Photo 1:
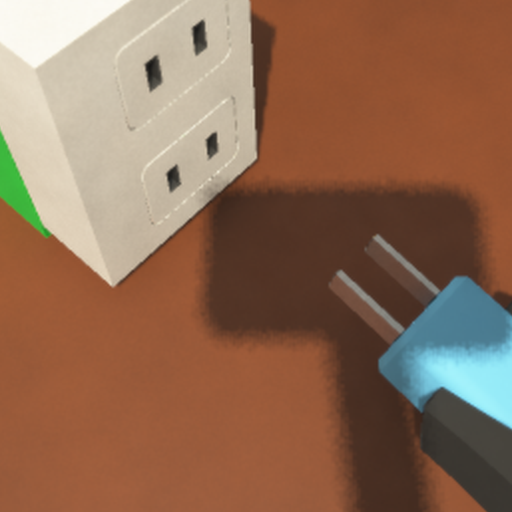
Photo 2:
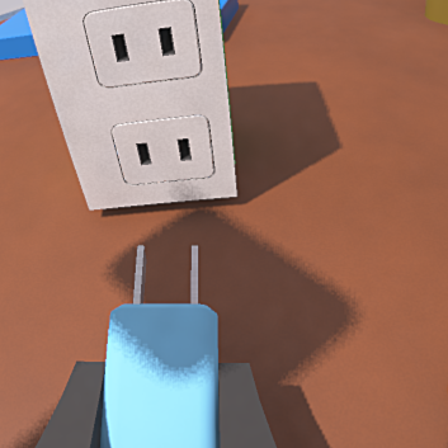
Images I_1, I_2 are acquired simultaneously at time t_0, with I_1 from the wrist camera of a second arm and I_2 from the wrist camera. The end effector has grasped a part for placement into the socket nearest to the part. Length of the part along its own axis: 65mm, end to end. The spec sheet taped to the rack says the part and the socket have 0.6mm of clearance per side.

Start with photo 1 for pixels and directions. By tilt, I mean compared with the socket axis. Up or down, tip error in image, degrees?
Up 6°

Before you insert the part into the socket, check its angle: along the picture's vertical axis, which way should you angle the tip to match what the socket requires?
Down

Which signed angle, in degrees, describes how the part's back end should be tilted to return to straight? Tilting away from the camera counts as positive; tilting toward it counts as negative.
-10°

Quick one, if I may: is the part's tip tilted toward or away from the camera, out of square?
Toward

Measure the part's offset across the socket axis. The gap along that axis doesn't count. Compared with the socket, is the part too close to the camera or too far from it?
Too far

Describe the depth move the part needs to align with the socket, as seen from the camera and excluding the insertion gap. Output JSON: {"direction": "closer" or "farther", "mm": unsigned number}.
{"direction": "closer", "mm": 0.8}

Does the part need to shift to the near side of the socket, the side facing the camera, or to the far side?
near

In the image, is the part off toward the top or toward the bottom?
Top

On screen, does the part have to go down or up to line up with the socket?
Down
